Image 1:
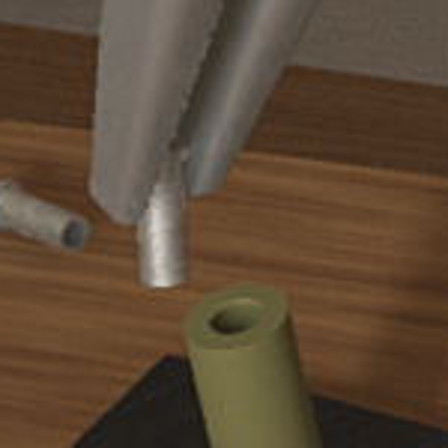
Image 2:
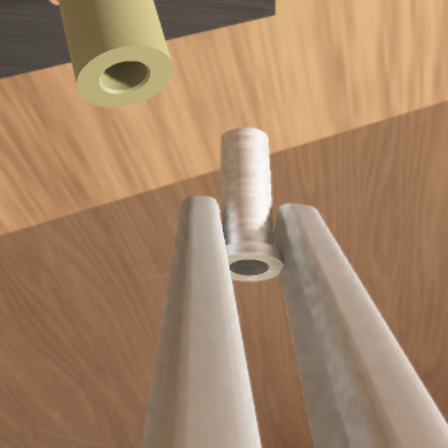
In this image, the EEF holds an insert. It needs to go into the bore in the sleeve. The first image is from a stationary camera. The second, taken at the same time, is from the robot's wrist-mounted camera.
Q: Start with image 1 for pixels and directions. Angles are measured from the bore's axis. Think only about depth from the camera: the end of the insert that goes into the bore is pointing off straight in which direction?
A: Toward the camera
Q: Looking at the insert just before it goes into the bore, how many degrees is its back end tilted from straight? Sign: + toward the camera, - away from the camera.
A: -11°
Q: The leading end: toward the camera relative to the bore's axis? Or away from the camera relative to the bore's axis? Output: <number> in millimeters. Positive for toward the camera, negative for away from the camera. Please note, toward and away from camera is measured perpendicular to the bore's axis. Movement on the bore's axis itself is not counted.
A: 15.4
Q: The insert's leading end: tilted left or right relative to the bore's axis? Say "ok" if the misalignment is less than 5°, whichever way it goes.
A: left
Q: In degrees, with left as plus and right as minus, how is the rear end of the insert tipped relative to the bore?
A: -9°
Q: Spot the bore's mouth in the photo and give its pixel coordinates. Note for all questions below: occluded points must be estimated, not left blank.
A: (235, 316)
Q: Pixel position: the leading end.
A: (165, 277)
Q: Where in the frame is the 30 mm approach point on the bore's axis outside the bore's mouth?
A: (204, 182)
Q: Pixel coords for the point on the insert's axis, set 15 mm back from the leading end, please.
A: (160, 197)
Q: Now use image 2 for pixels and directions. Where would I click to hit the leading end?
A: (244, 139)
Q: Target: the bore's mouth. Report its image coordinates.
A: (124, 77)
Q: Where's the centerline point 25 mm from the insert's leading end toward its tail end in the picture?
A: (248, 267)
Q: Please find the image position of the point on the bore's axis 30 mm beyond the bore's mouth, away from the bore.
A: (157, 205)
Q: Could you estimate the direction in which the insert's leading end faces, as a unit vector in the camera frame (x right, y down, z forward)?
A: [0.06, -0.82, 0.57]
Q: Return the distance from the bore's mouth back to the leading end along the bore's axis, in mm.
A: 22.8 mm
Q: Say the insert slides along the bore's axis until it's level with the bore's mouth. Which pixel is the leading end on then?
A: (212, 46)
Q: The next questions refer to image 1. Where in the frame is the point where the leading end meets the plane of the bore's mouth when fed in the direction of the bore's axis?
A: (190, 379)
